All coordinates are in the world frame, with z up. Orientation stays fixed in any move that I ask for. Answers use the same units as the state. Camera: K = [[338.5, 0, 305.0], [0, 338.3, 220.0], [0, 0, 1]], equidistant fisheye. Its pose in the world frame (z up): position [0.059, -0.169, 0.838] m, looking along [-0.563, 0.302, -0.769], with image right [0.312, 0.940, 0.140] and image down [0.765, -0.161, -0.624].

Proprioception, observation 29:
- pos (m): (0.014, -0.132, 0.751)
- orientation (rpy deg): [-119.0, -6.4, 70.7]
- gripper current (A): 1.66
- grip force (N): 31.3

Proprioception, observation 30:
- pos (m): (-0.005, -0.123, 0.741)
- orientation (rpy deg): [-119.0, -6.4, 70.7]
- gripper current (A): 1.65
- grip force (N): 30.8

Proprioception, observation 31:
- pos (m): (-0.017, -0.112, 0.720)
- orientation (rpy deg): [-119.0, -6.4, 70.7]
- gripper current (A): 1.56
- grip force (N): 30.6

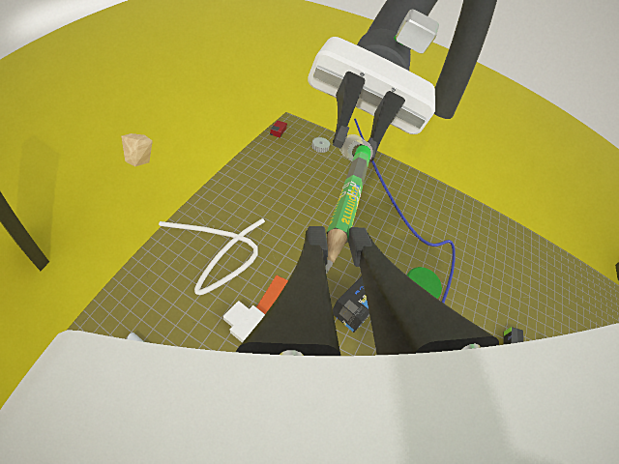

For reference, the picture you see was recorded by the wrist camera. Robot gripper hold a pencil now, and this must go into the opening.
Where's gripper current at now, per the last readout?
1.56 A

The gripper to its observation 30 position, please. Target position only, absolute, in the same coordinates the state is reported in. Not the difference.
(-0.005, -0.123, 0.741)

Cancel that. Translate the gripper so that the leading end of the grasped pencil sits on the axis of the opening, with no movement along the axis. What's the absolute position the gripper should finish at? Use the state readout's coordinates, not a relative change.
(-0.016, -0.113, 0.719)
